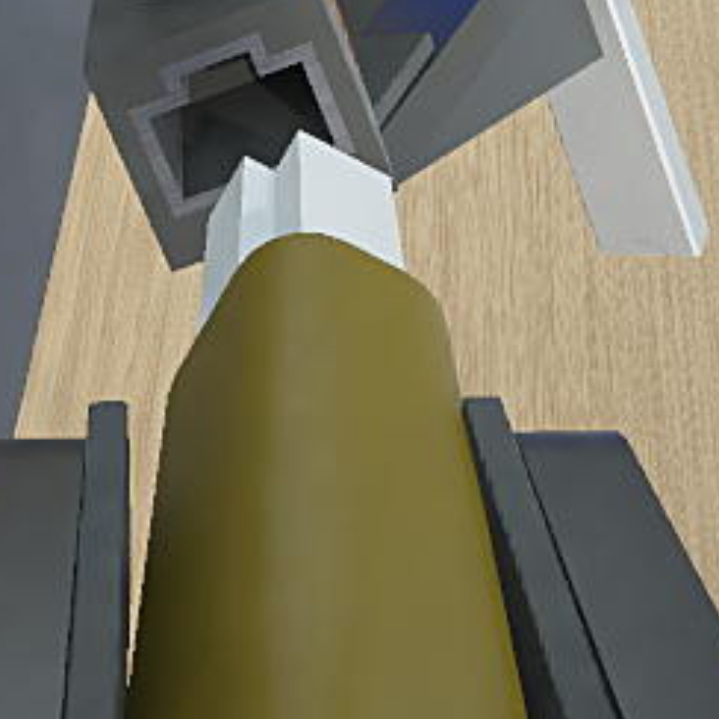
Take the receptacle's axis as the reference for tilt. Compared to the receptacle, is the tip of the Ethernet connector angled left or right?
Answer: Right.
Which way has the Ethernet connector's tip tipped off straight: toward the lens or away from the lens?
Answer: Away from the lens, by 2°.
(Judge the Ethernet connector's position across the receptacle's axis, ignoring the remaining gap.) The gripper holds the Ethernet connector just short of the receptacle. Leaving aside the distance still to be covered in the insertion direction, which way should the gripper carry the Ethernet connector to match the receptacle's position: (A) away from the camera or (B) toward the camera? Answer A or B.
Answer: B
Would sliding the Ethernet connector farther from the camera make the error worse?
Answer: Yes
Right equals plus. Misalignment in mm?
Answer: 3 mm
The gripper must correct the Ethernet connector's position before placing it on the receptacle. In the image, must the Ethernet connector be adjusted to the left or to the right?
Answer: To the left
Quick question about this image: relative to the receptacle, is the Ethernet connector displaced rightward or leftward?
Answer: It's displaced rightward.
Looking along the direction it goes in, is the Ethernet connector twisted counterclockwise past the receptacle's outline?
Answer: Yes.
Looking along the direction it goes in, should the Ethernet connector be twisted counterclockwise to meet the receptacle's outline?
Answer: No.
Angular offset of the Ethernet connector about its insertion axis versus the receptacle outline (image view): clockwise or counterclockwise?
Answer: counterclockwise
